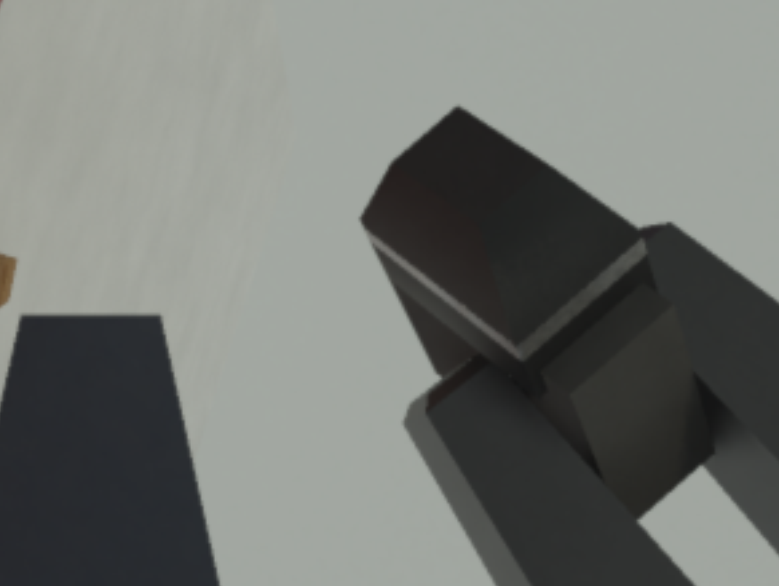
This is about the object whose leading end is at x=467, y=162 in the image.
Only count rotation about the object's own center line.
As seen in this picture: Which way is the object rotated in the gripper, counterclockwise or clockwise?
counterclockwise
